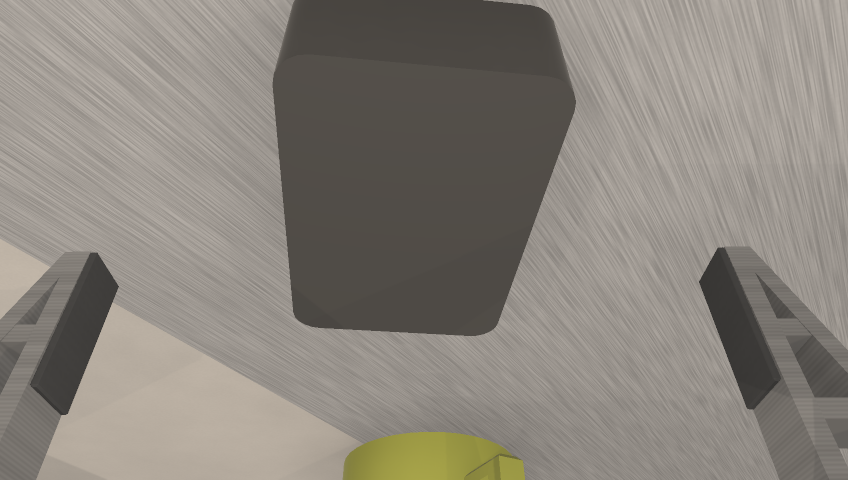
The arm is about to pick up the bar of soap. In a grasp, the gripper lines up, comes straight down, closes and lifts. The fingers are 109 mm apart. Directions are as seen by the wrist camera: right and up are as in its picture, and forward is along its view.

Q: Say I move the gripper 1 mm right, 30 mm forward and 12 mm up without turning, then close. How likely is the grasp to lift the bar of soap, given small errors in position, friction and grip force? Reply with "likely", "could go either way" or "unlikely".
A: likely
